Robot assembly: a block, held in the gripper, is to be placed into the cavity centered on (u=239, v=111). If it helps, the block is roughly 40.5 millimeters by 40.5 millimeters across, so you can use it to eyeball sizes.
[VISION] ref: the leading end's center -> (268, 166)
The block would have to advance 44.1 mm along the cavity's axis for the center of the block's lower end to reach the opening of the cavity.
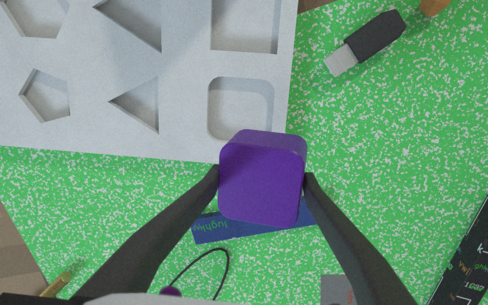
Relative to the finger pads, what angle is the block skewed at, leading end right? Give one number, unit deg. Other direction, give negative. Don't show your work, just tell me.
+8

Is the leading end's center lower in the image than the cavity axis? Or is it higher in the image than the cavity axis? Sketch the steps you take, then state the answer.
Leading end at (268, 166), cavity at (239, 111)
Gap along the axis ≈ 44.1 mm
Pushed straight in, it lands at (269, 143)
Its miss has a component of 31.3 px down in the image
Scale that way ≈ 1.46 px/mm
Offset = 31.3 / 1.46 = 21.4 mm
=> lower

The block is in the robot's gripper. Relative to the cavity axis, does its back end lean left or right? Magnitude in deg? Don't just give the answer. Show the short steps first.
Leading end at (268, 166)
20 mm back along its center line: (261, 180)
If it were straight, that would be at (267, 180)
The difference has a component of 5.9 px left
At about 2.01 px/mm, that's 5.9 / 2.01 = 2.9 mm
Its back end leans asin(2.9 / 20) = 8° that way, so its leading end points right
=> 8 degrees left

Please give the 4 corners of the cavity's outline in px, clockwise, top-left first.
(207, 75), (276, 80), (270, 146), (206, 140)

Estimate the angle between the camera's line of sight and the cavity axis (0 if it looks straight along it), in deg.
13

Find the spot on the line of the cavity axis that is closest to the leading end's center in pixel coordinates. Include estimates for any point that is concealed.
(232, 128)
